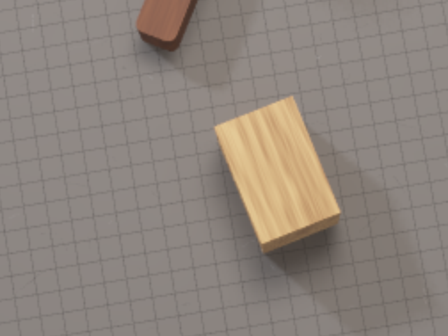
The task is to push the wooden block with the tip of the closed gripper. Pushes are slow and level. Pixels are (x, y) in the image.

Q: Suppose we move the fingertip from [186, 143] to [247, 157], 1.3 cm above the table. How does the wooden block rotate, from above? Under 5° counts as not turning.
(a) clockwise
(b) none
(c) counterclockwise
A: a
